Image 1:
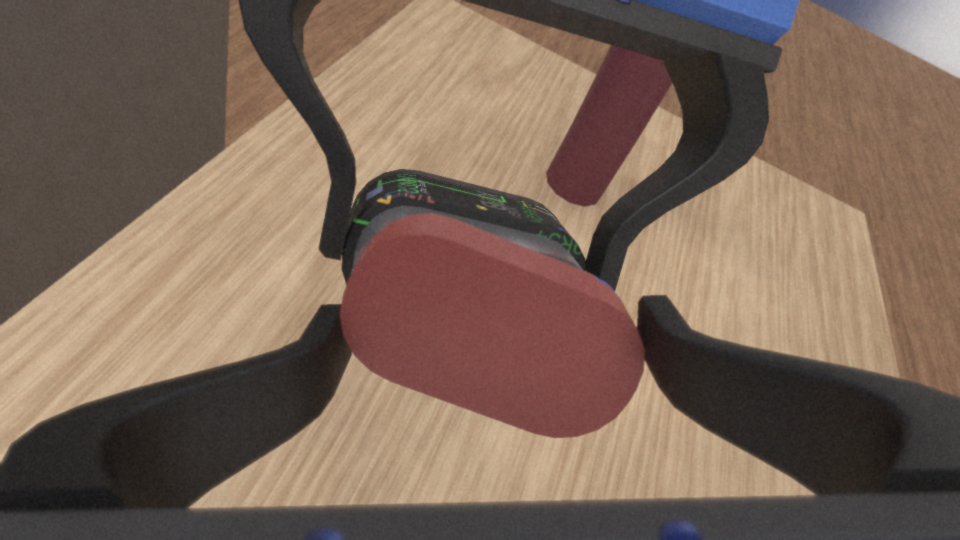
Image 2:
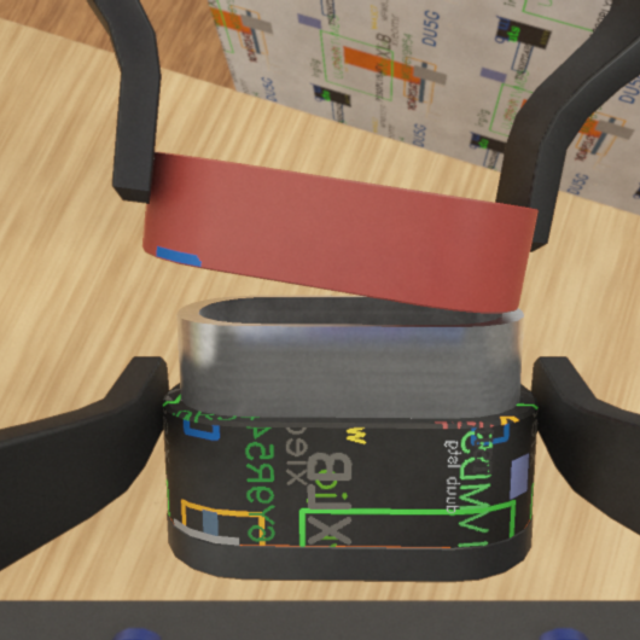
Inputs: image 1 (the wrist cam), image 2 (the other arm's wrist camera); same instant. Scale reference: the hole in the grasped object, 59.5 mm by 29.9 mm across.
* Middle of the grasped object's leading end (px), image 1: [493, 310]
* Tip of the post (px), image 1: [475, 296]
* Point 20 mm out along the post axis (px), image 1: [488, 337]
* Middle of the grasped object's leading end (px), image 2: [330, 274]
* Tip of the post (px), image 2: [350, 309]
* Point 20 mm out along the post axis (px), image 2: [350, 190]
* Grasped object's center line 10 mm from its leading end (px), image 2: [339, 215]
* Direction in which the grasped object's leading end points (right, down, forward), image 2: [-0.15, 0.97, 0.20]
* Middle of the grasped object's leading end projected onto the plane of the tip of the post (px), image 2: [330, 309]
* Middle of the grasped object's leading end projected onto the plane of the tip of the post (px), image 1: [489, 299]
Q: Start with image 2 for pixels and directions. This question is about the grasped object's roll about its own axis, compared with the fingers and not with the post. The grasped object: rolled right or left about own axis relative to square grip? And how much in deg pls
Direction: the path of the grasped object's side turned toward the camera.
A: 25 degrees left
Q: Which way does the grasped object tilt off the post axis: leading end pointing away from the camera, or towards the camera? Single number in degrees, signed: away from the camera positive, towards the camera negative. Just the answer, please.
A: 0
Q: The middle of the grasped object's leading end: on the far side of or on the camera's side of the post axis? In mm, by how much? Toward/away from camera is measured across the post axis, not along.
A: 0.1 mm to the far side
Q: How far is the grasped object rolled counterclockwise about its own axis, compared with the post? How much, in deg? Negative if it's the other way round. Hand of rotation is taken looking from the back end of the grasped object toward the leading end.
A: -7
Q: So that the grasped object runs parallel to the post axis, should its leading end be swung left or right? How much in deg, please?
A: 8 degrees right
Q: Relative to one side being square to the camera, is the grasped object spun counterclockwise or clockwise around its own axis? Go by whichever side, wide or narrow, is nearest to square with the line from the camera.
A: Clockwise
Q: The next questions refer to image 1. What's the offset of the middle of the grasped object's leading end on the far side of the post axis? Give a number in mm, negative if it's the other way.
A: 1.8
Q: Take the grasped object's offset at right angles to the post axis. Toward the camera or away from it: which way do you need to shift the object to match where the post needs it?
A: Toward
